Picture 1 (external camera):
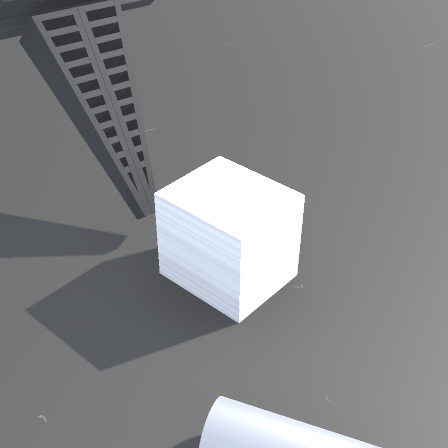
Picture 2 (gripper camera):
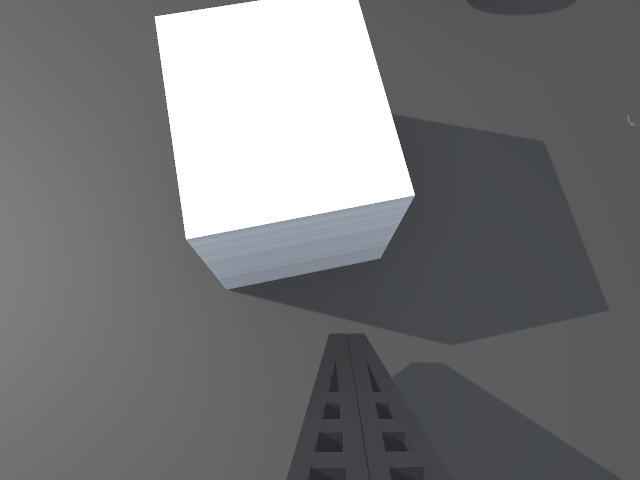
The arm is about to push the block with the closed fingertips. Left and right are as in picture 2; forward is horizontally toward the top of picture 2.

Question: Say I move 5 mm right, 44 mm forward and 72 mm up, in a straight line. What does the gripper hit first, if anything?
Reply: Nothing

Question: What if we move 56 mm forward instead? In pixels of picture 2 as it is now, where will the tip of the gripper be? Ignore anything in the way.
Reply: (343, 159)
